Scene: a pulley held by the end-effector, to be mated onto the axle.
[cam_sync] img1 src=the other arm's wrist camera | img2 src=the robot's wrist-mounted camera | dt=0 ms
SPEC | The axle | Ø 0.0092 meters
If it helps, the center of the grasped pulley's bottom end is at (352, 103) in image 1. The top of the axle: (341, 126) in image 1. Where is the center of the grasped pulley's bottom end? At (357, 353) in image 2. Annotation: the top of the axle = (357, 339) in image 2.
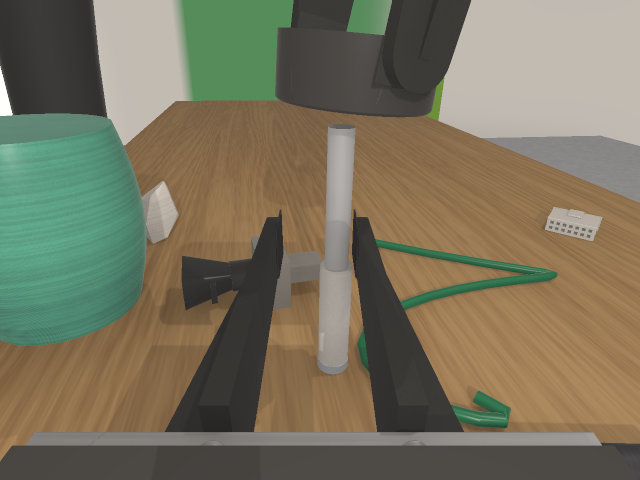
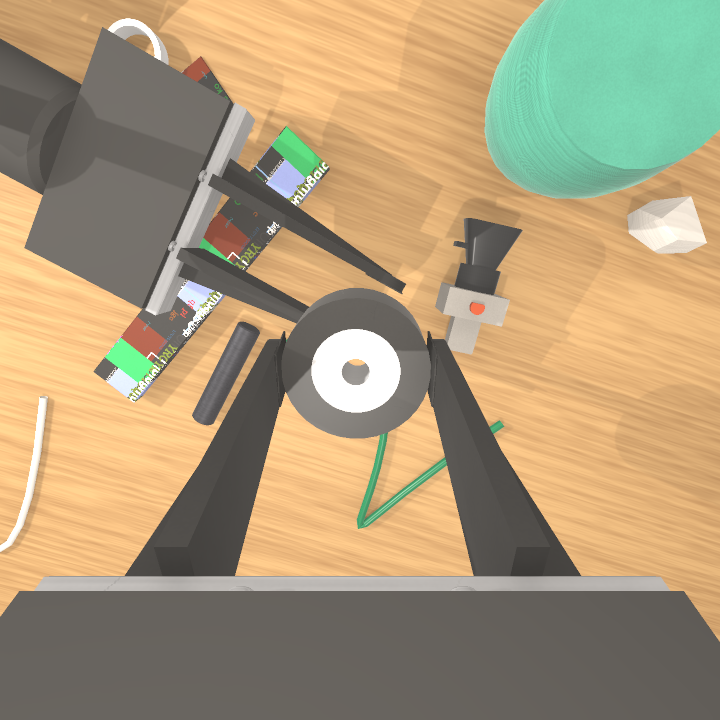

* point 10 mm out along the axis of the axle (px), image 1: (343, 94)
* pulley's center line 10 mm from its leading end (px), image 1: (356, 71)
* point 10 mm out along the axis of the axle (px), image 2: (357, 345)
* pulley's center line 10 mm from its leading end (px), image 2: (356, 362)
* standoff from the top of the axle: 7 mm
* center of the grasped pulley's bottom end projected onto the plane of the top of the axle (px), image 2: (357, 349)
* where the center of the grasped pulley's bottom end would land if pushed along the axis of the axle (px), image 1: (351, 125)
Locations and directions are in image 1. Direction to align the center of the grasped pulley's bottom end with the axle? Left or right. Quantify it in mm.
3 mm left
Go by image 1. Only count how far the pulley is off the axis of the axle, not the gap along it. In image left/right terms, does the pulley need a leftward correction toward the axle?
Yes
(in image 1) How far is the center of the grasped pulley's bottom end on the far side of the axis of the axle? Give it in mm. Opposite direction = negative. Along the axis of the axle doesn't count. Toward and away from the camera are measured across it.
2
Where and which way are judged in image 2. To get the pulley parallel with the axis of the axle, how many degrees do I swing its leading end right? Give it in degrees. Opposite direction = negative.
-1
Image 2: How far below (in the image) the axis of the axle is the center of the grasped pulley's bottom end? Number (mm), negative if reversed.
4
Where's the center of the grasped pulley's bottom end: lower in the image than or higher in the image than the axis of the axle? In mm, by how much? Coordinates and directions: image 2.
4 mm lower
